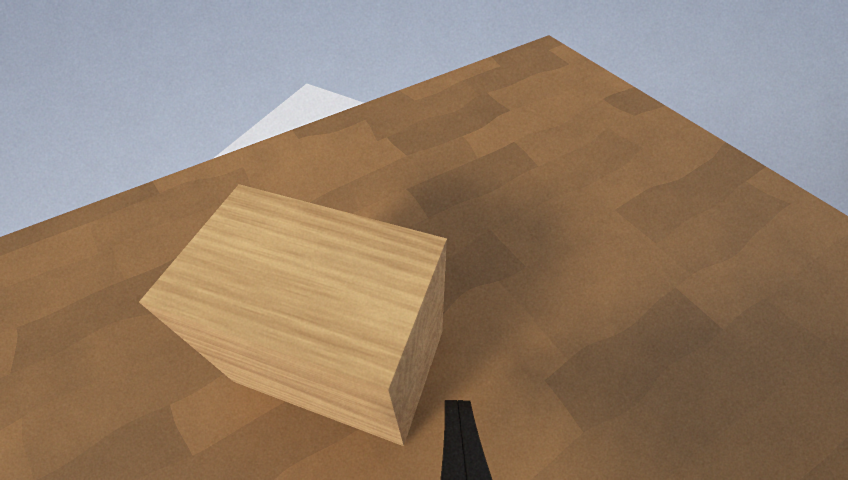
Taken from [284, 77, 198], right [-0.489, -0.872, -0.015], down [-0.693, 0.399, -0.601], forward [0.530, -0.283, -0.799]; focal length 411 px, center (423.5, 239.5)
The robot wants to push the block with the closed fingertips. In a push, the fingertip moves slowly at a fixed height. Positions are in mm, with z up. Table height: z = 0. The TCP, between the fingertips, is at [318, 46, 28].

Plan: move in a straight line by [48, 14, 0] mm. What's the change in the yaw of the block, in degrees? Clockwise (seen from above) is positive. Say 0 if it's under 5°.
-13
